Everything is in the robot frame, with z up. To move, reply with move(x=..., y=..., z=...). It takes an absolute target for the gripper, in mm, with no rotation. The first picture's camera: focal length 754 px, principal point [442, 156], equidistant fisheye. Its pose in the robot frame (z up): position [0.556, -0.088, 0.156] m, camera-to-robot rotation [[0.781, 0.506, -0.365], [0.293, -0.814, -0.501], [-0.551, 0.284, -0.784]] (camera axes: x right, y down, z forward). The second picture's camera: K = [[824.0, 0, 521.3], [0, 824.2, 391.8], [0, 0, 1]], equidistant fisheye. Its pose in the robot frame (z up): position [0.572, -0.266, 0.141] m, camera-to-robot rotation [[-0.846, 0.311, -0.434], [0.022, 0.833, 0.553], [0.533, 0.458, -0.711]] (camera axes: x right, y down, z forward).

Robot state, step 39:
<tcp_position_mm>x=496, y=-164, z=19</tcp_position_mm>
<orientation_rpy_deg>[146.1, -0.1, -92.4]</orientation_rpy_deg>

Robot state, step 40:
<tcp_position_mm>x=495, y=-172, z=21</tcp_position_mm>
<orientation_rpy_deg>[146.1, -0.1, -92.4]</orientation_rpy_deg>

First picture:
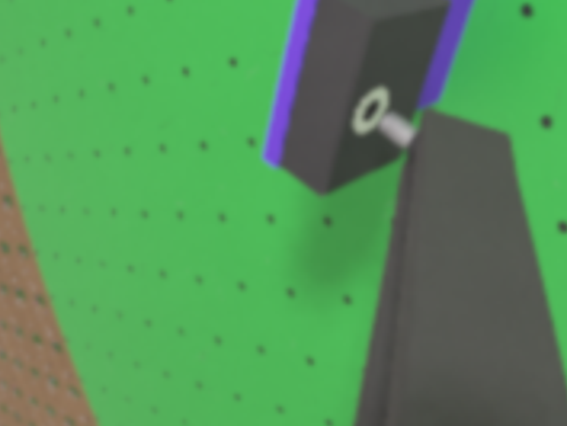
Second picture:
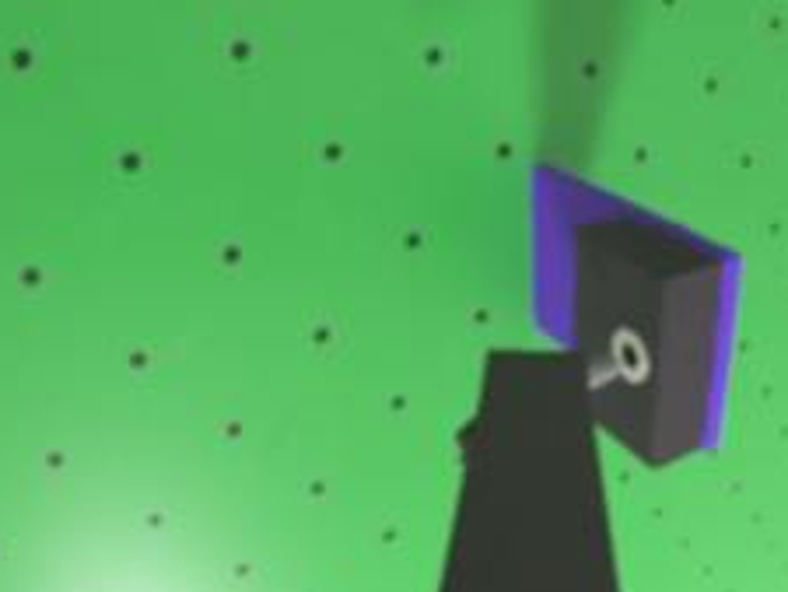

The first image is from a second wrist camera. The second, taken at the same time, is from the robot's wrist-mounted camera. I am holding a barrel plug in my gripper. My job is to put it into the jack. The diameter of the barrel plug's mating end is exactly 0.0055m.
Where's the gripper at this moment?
x=495, y=-172, z=21
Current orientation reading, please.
[146.1, -0.1, -92.4]
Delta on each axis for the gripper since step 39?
x=-1, y=-8, z=2
